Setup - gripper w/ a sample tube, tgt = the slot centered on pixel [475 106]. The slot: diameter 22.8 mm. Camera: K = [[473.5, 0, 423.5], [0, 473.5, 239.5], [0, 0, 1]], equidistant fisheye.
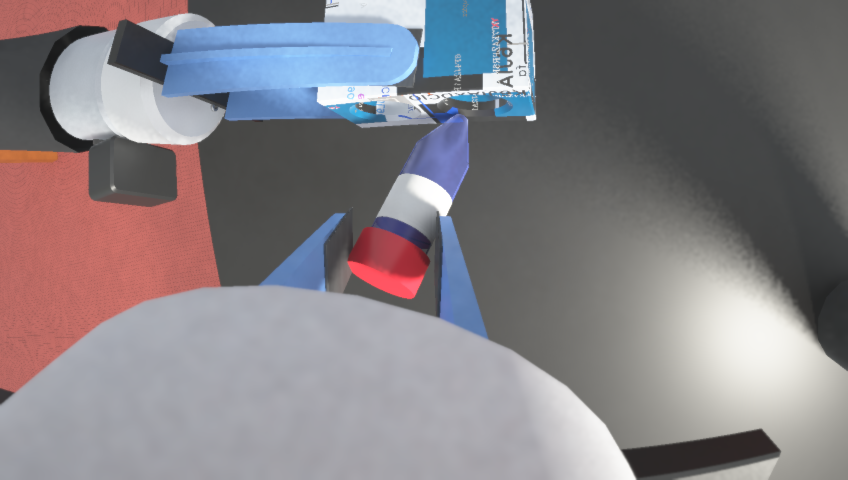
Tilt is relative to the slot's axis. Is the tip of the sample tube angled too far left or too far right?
Too far right
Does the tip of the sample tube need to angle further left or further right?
Further left
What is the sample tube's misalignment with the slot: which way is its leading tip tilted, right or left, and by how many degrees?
Right, 21 degrees
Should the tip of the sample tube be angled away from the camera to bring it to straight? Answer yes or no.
no
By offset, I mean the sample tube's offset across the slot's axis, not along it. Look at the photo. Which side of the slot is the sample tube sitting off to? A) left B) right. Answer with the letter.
A
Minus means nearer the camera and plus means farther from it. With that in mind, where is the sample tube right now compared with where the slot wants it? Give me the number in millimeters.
+11 mm
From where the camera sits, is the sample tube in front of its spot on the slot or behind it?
behind
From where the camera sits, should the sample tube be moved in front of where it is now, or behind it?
in front
